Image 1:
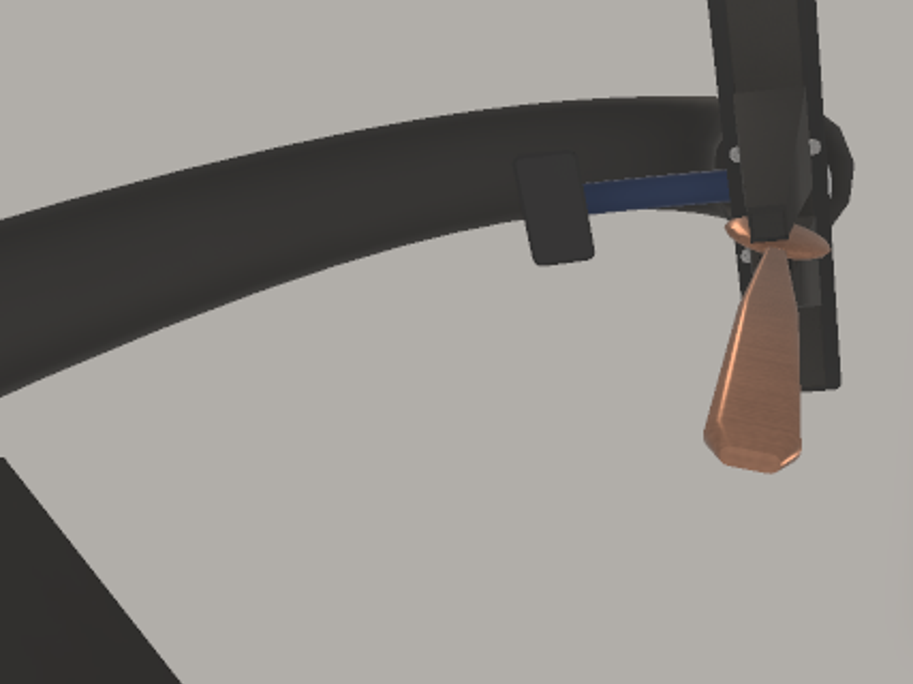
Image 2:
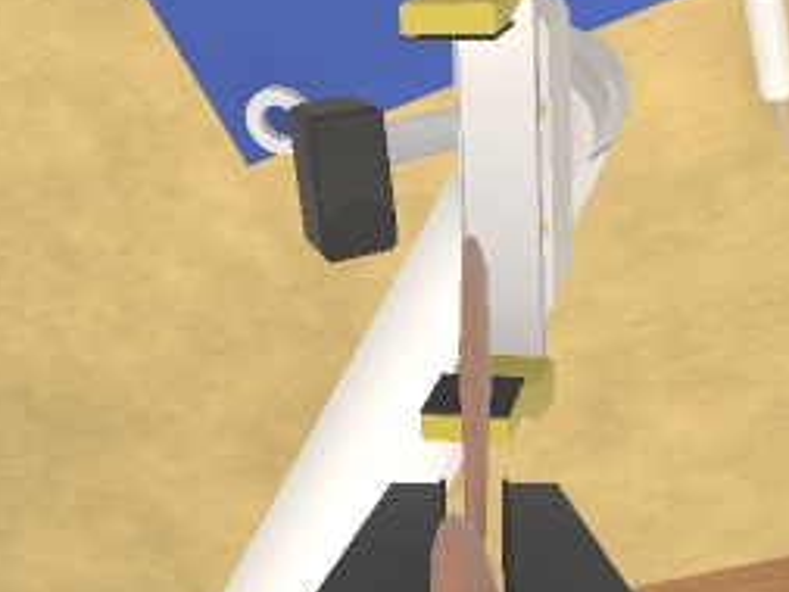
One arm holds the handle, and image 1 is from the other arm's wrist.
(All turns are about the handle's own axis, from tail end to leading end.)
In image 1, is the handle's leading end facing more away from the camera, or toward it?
Toward

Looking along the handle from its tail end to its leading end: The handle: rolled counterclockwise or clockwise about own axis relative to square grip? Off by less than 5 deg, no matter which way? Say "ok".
Counterclockwise

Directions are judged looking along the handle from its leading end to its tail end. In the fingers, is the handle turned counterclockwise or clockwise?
Clockwise

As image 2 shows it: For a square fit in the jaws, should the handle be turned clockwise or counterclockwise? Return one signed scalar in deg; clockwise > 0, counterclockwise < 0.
+17
